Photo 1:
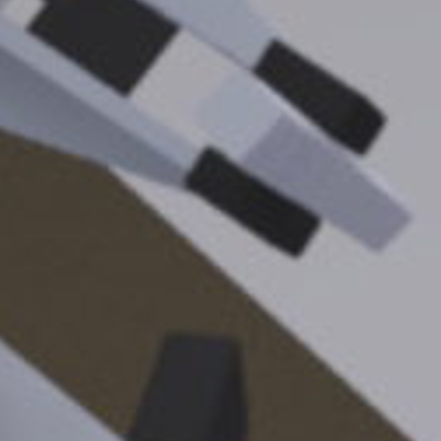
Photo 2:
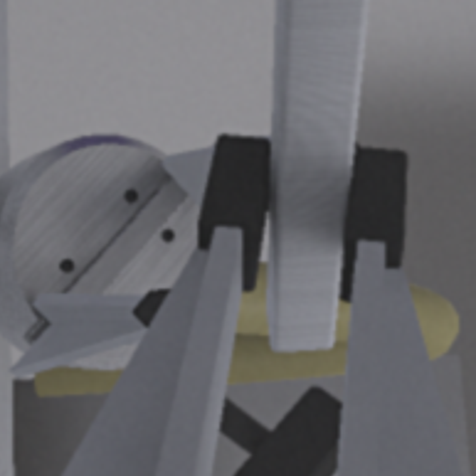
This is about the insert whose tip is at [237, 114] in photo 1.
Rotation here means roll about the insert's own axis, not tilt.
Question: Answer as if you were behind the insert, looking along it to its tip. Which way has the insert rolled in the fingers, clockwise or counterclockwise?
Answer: counterclockwise
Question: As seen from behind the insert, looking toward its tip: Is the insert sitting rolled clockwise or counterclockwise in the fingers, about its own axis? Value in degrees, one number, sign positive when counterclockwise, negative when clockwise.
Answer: 12
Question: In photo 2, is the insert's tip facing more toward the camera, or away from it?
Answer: away
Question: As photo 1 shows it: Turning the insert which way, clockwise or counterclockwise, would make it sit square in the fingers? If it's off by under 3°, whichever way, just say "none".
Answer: counterclockwise
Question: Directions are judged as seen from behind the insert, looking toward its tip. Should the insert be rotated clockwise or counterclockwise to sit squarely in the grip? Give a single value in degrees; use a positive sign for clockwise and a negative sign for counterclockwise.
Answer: 12
